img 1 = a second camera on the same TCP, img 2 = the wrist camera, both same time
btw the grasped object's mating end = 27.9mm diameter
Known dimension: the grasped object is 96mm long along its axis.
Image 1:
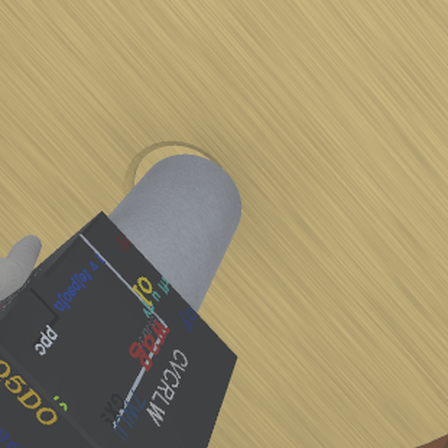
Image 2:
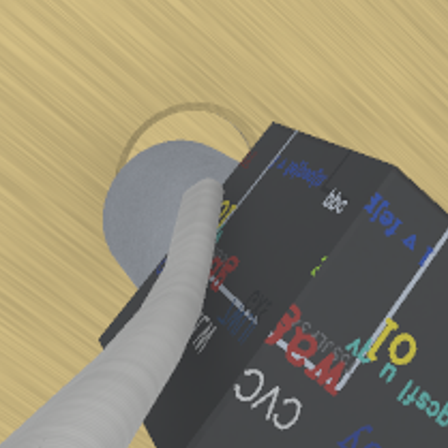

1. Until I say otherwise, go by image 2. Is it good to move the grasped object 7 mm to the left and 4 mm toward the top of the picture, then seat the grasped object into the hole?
Not yet. That move goes the wrong way. Shift the grasped object 7 mm to the right and 4 mm toward the top of the picture. Then slide it straight in.
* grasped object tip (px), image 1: (189, 204)
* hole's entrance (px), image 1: (176, 195)
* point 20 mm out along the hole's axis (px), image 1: (154, 225)
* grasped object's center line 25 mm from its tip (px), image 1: (160, 247)
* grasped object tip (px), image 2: (176, 212)
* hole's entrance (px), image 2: (193, 179)
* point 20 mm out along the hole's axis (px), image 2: (221, 198)
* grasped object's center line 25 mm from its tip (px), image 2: (213, 242)
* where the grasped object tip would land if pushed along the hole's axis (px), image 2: (161, 200)
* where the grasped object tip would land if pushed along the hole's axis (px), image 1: (200, 187)
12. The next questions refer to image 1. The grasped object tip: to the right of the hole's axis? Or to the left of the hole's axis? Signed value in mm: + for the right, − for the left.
7
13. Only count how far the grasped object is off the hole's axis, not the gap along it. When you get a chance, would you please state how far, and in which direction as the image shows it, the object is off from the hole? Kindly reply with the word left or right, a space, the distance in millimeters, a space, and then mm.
right 7 mm
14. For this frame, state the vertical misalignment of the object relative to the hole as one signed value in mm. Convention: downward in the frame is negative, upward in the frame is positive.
+3 mm
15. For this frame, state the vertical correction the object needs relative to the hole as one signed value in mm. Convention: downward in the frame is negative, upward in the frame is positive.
-3 mm
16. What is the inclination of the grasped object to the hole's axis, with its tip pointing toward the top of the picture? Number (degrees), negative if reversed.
0
